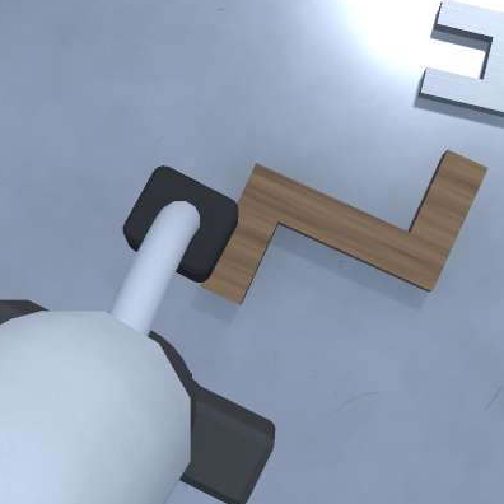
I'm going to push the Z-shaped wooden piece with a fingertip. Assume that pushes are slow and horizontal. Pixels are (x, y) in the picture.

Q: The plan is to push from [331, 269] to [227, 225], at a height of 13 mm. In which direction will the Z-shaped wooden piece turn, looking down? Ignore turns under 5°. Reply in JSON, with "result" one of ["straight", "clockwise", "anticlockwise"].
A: {"result": "clockwise"}
